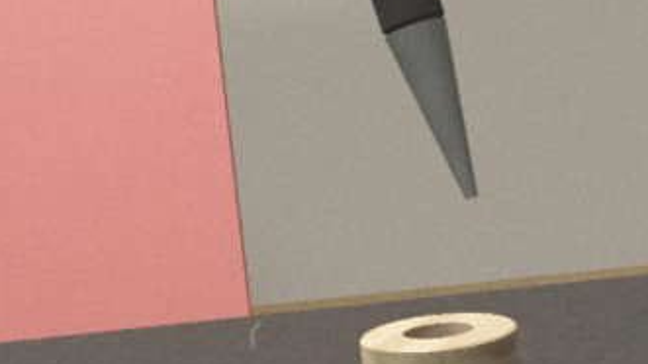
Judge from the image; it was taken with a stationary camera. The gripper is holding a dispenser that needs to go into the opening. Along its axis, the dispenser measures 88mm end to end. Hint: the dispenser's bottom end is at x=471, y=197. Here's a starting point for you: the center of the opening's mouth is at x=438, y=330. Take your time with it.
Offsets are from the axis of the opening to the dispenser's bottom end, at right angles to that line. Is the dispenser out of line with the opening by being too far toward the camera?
No
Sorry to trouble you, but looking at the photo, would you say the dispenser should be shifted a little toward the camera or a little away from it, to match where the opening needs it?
toward
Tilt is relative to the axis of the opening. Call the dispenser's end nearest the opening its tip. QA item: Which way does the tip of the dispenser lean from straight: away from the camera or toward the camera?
The tip leans 9° toward the camera.
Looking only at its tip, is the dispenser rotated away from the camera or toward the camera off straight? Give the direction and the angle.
Toward the camera, 9°
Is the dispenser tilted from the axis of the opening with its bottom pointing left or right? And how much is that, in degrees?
13 deg right
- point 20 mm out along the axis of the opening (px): x=426, y=208
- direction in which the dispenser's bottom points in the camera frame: [0.32, 0.95, -0.04]
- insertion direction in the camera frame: [0.10, 0.99, 0.12]
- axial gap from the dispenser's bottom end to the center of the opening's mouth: 19.3 mm
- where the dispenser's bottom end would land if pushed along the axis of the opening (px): x=482, y=310
